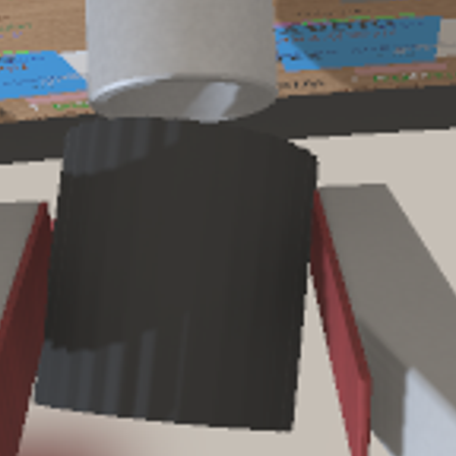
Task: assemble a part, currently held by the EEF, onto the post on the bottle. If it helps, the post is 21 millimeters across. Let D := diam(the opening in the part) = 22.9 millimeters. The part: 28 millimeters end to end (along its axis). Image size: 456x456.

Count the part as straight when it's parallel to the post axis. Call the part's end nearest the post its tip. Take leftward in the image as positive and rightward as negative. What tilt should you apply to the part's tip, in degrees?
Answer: 9°
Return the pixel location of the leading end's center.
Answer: (192, 150)
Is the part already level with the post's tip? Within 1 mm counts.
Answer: no
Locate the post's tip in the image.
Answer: (182, 102)
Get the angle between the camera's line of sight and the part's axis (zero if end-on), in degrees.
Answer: 77
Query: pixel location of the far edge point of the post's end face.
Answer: (184, 124)
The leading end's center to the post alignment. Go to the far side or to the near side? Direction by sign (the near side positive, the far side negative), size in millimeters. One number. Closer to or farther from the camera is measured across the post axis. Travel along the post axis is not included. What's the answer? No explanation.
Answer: -5
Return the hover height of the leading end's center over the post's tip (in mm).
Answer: 7
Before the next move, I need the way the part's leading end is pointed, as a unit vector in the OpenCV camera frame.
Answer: [0.10, -0.99, 0.10]
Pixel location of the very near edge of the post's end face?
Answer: (181, 77)
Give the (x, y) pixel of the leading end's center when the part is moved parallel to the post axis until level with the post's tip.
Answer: (189, 90)
